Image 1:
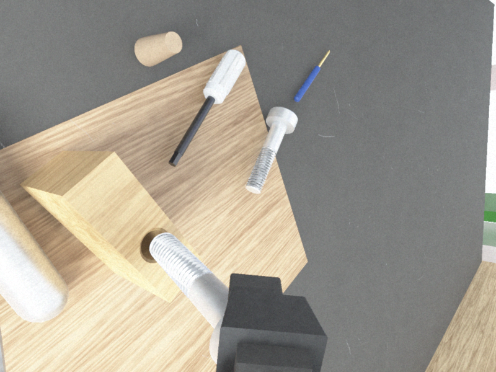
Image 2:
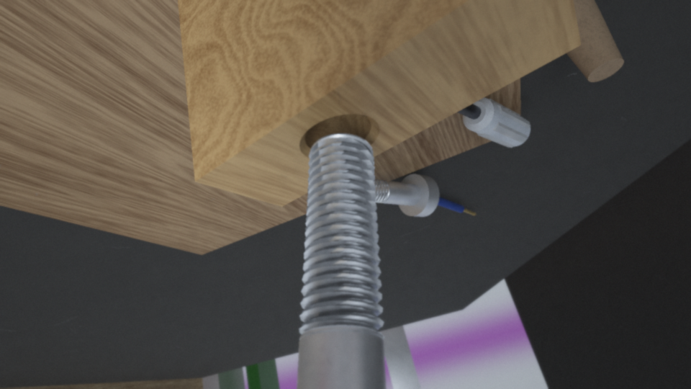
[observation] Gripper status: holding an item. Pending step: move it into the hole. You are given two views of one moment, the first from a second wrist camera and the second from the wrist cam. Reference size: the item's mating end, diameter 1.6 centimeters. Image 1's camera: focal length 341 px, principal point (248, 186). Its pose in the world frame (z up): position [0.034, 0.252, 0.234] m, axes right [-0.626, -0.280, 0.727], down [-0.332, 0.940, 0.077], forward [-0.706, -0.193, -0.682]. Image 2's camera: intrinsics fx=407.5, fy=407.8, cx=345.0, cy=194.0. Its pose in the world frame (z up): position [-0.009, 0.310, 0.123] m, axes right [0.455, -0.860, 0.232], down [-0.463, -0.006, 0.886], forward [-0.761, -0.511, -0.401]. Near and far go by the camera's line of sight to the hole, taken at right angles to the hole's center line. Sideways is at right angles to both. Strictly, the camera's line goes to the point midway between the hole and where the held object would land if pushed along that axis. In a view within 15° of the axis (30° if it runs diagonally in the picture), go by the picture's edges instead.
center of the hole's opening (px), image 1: (155, 245)
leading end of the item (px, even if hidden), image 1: (162, 244)
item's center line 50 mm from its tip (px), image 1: (209, 294)
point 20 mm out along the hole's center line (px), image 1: (177, 253)
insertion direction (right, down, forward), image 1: [-0.73, -0.08, 0.68]
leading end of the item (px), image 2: (341, 153)
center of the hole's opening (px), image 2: (339, 139)
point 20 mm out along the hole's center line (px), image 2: (360, 215)
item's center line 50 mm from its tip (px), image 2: (341, 373)
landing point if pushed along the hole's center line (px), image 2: (339, 145)
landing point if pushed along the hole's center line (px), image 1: (160, 244)
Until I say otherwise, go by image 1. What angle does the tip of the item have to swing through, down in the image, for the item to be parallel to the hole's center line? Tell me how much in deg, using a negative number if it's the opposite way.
15.9
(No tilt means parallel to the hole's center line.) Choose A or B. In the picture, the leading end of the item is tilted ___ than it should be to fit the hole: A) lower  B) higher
B
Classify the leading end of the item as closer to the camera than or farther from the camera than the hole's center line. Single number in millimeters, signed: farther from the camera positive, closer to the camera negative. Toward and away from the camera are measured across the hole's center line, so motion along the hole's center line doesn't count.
2.5
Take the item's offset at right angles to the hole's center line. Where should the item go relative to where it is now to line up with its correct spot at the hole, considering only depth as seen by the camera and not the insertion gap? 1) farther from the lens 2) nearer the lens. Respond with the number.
2
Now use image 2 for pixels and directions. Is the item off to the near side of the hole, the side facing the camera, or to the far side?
far
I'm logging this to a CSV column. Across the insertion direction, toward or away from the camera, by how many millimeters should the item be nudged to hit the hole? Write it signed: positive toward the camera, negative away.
2.8
